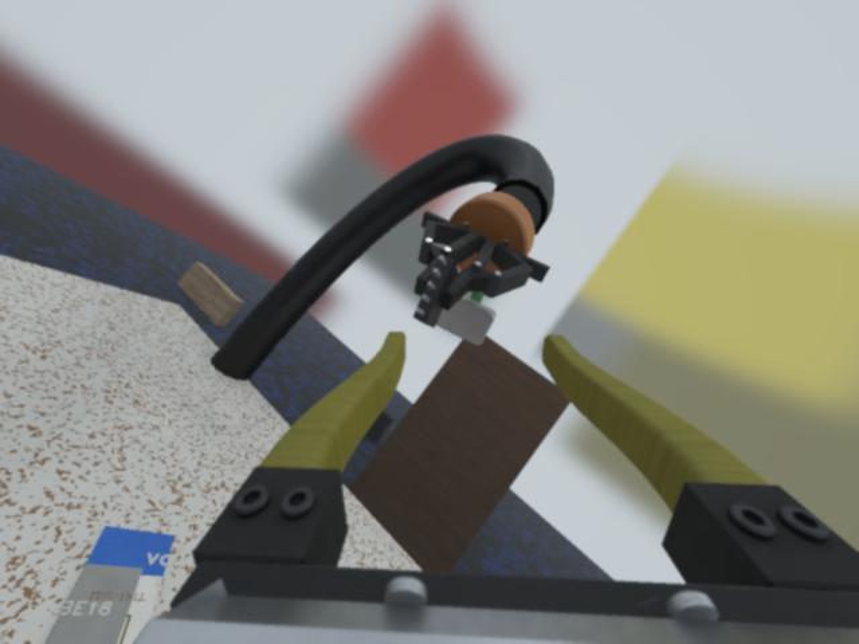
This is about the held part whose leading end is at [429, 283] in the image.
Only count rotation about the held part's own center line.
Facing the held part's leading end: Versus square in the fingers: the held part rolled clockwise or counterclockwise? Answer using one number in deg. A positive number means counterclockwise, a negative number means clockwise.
+6
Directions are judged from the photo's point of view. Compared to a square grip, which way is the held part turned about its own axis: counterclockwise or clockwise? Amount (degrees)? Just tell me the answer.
counterclockwise, 6 degrees
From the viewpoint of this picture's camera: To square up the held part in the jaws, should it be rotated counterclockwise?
no
